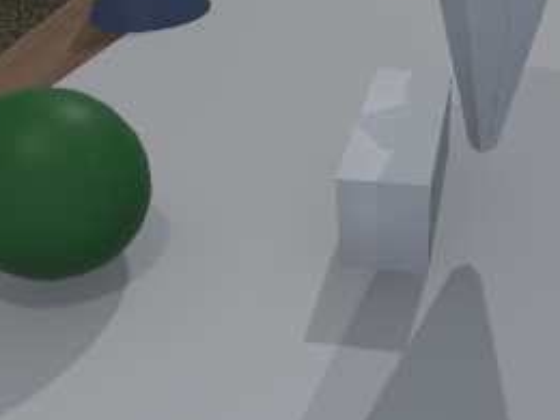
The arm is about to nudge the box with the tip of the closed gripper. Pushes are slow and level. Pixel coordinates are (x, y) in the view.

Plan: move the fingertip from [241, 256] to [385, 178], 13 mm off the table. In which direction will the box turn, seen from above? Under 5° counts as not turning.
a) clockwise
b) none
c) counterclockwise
c
